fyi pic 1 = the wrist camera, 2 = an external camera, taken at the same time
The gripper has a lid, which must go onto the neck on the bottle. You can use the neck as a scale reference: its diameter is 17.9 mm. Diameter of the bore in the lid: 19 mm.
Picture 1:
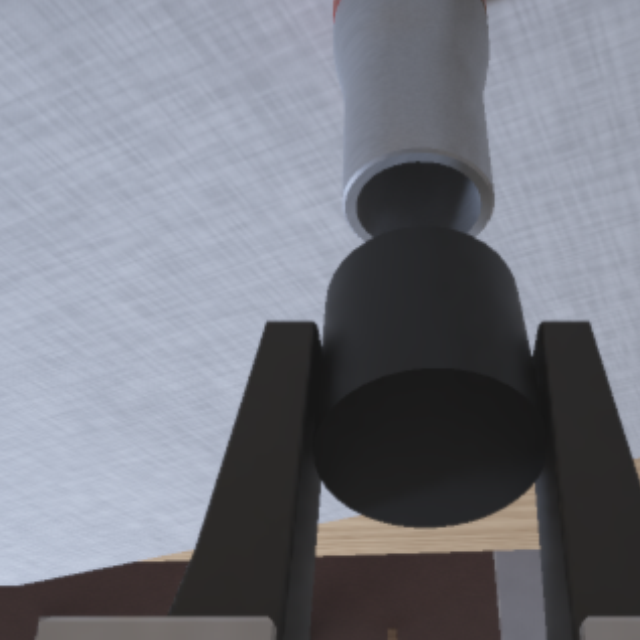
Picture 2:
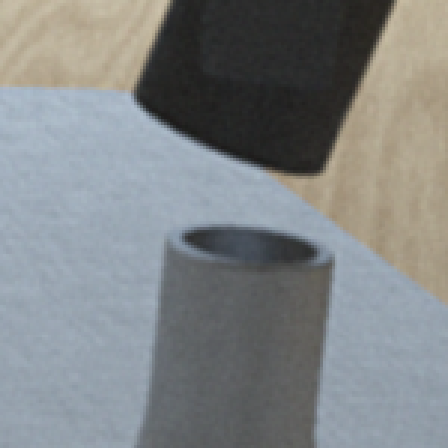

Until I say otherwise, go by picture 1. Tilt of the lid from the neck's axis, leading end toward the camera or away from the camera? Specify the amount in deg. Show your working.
If it were straight, the lid would be seen about 53° from end-on
It's seen about 37° from end-on
Its tail end leans 53 - 37 = 16° toward the camera, so its leading end points away from the camera
Final answer: away, 16°

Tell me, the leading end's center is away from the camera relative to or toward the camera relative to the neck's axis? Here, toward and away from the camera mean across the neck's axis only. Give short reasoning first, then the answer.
Picture 1: leading end at (422, 307), neck at (418, 208)
Picture 2: leading end at (227, 133), neck at (250, 244)
Let g be the gap along the axis, d the offset away from picture 1's camera, and s the offset to the right in picture 1
s ≈ -0.1 mm
In picture 1 it looks 11.0 mm out along the axis: 0.72 g + 0.69 d = 11.0
In picture 2 it looks -3.7 mm across the axis (right is positive): -1.0 d + 0.01 s = -3.7
Solving: g = 11.7 mm, d = 3.7 mm
Final answer: away

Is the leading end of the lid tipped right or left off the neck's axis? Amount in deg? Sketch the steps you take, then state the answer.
Leading end at (422, 307)
20 mm back along its center line: (430, 435)
If it were straight, that would be at (429, 467)
The difference has a component of 2.1 px right
At about 10.27 px/mm, that's 2.1 / 10.27 = 0.2 mm
Its tail end leans asin(0.2 / 20) = 1° that way, so its leading end points left
Final answer: left, 1°

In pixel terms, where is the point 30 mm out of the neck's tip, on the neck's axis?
(429, 435)

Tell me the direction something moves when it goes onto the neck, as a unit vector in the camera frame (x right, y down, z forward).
[-0.04, -0.85, 0.53]

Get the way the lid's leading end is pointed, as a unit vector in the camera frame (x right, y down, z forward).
[-0.04, -0.67, 0.74]

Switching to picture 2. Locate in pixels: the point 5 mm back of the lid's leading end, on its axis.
(245, 89)

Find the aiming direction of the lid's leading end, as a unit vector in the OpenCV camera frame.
[-0.35, 0.90, 0.26]

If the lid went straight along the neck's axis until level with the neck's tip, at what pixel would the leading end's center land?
(215, 240)

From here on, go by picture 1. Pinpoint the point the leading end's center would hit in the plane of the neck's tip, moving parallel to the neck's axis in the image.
(419, 230)
